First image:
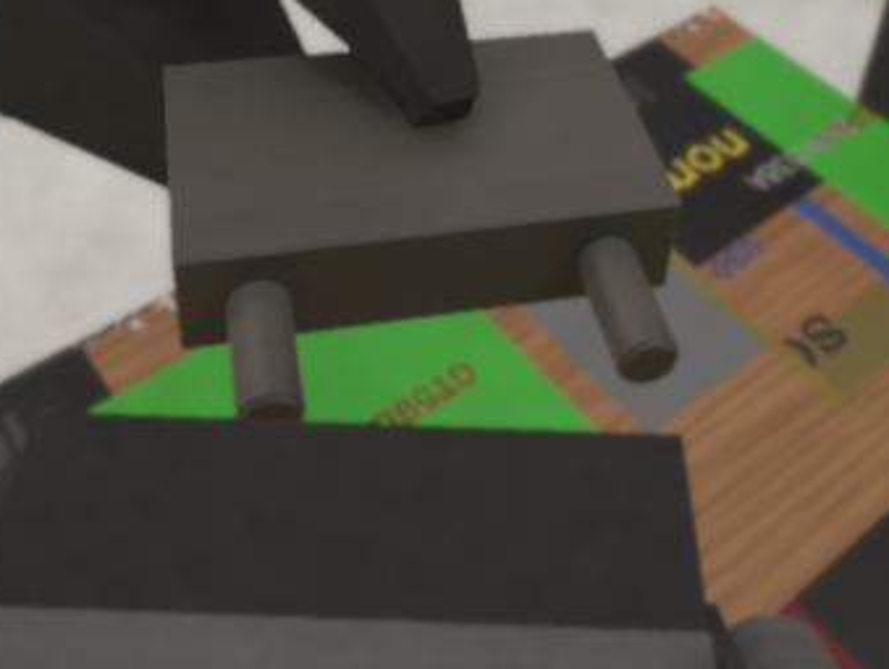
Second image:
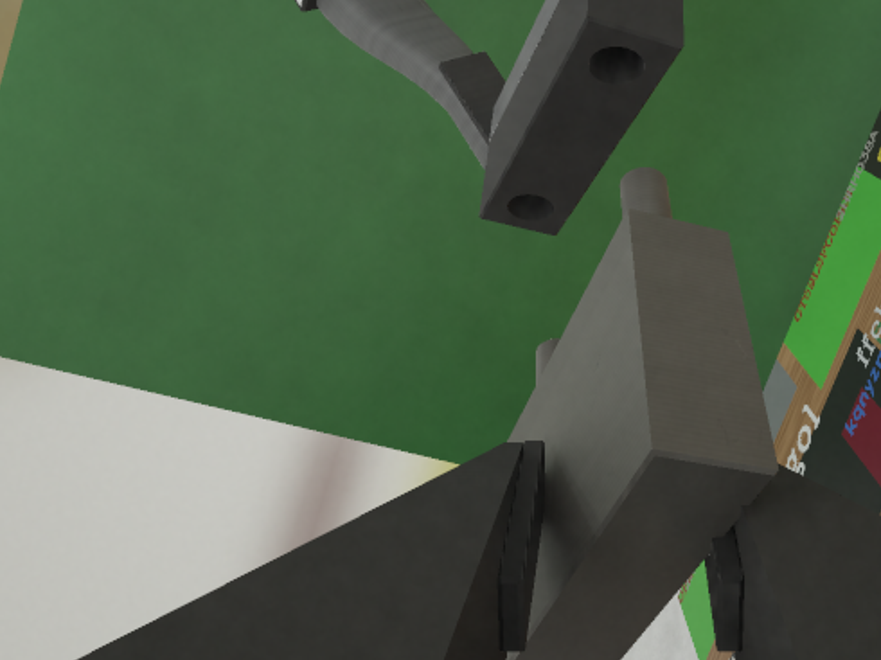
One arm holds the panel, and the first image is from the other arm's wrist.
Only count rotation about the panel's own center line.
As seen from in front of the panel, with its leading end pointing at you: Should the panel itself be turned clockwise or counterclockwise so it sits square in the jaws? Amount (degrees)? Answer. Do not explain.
Clockwise, 21.0°
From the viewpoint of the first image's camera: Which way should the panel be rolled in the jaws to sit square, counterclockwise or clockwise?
Clockwise
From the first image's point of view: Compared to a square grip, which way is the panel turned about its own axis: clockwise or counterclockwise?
Counterclockwise
